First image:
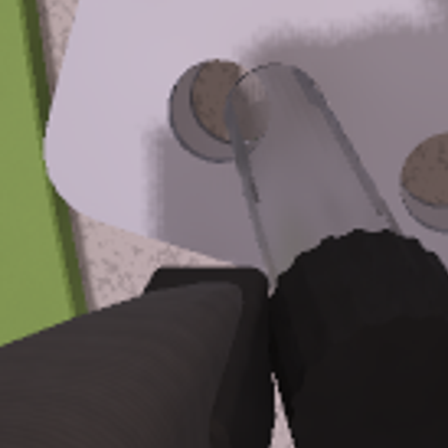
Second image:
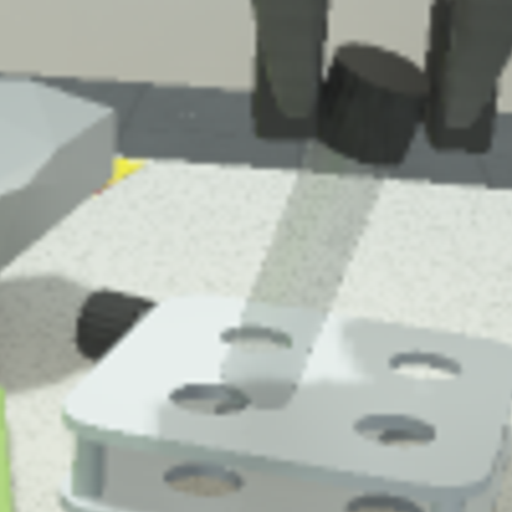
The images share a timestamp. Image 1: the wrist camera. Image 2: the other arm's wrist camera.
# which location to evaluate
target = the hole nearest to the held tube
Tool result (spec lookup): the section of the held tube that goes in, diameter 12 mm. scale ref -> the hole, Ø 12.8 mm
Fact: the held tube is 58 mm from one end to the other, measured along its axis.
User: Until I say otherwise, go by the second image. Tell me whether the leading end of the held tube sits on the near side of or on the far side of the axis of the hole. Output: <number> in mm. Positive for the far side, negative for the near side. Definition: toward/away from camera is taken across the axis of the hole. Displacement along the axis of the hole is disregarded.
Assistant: 1.0

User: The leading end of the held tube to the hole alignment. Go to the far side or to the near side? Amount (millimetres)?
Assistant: 1.0 mm to the near side

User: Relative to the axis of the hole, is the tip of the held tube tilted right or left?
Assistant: Left

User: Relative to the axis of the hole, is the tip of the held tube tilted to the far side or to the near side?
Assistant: Far side

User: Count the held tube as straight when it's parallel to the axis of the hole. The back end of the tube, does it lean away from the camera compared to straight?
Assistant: No
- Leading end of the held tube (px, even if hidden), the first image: (273, 109)
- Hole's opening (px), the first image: (218, 111)
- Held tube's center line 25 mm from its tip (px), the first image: (310, 198)
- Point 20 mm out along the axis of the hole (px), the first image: (186, 136)
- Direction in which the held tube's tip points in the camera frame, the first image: [-0.24, -0.39, 0.89]
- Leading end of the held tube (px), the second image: (254, 388)
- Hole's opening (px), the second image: (209, 398)
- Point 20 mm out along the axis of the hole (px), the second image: (218, 278)
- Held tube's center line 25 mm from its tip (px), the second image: (307, 258)
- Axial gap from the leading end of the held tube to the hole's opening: 1.9 mm
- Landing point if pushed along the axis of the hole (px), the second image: (253, 399)
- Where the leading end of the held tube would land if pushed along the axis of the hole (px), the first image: (274, 107)
